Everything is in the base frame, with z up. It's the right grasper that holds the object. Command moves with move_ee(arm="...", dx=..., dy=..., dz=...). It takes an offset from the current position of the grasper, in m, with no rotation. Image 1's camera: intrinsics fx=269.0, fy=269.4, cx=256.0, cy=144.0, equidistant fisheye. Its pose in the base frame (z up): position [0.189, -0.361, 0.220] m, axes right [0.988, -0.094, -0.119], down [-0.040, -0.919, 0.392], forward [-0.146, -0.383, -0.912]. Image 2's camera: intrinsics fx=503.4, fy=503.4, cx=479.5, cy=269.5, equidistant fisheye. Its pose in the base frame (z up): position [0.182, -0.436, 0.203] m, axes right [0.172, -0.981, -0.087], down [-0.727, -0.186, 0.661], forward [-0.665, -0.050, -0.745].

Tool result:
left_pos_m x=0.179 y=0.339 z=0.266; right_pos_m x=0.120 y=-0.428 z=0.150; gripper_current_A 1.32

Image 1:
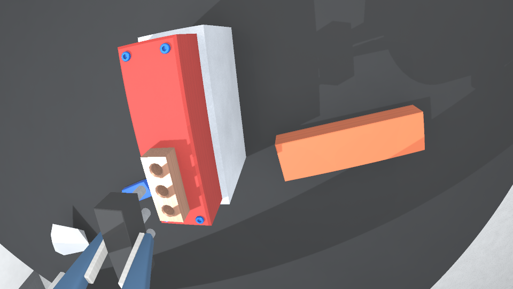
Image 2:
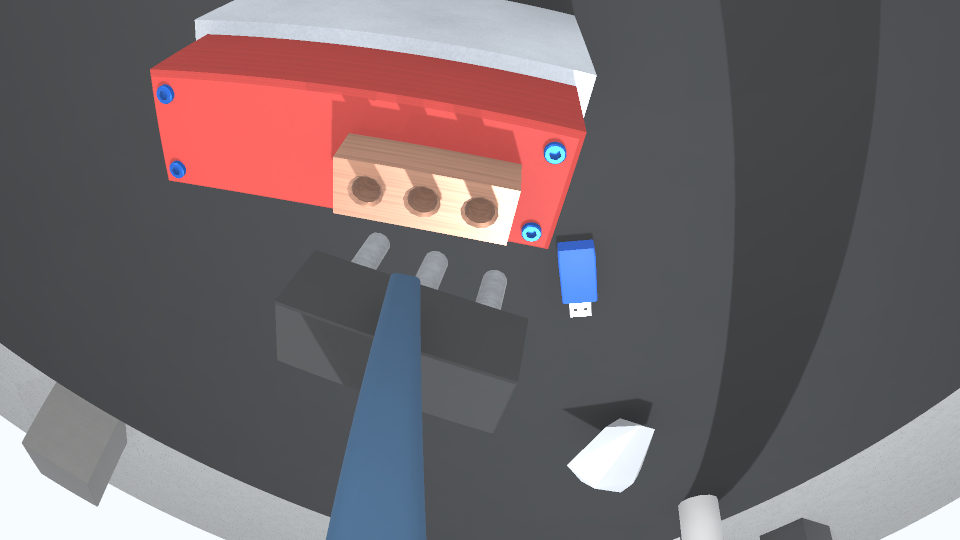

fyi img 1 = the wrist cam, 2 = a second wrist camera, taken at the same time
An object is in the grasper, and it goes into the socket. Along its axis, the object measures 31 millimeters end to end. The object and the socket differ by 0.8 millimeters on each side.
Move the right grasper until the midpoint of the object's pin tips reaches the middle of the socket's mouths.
move_ee(arm="right", dx=0.006, dy=0.005, dz=-0.011)
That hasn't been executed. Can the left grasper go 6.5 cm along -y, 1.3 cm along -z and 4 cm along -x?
move_ee(arm="left", dx=-0.040, dy=-0.065, dz=-0.013)
